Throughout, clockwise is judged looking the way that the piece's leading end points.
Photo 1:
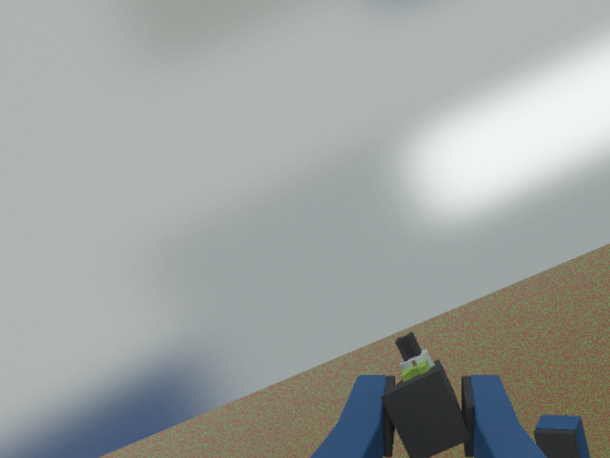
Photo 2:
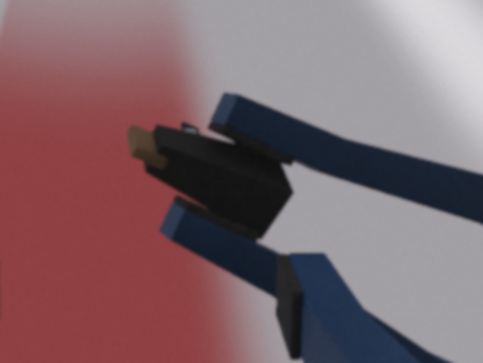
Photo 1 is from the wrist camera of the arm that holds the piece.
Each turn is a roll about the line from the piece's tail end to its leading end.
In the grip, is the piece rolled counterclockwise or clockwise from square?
Counterclockwise
